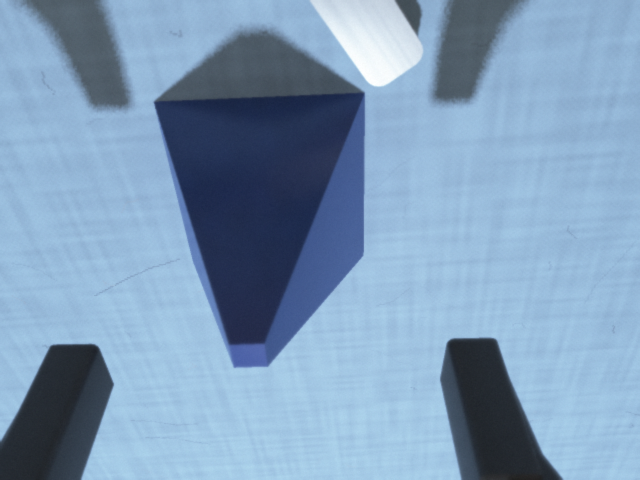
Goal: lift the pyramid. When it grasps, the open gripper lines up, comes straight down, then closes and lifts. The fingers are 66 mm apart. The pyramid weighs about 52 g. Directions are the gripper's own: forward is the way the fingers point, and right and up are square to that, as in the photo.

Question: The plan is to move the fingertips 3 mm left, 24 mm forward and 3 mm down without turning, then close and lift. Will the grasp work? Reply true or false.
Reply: true

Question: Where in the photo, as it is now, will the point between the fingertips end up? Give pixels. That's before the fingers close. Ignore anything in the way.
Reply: (267, 288)

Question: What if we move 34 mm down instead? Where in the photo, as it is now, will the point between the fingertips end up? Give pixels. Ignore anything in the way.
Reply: (284, 455)
